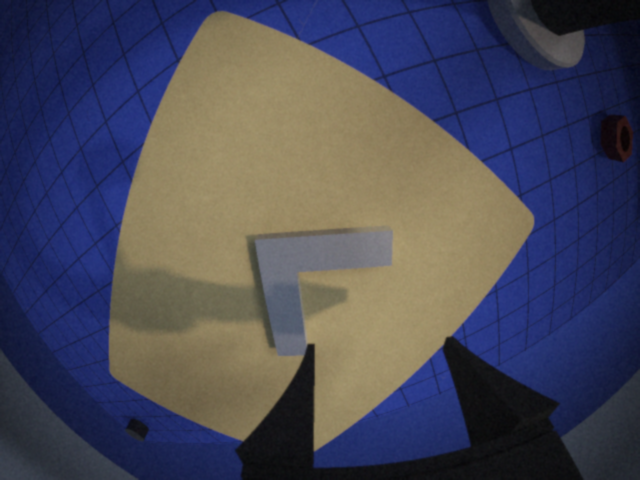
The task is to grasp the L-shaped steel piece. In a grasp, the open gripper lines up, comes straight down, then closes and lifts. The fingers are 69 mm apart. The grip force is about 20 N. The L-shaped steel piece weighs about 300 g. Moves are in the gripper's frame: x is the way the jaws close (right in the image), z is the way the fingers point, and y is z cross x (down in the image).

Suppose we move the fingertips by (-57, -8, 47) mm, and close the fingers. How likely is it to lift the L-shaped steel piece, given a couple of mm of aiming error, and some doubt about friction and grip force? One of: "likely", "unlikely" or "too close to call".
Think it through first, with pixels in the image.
Open fingertips: (228, 286) and (334, 288)
Their height above the table: 15 mm
Way in: clear.
Between the pads: nothing. They close 4 mm short of it.
Answer: unlikely

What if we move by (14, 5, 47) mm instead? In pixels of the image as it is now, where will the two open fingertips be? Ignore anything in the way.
(337, 304) and (435, 300)

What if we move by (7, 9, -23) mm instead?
(329, 397) and (465, 383)

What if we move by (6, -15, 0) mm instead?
(327, 326) and (461, 318)
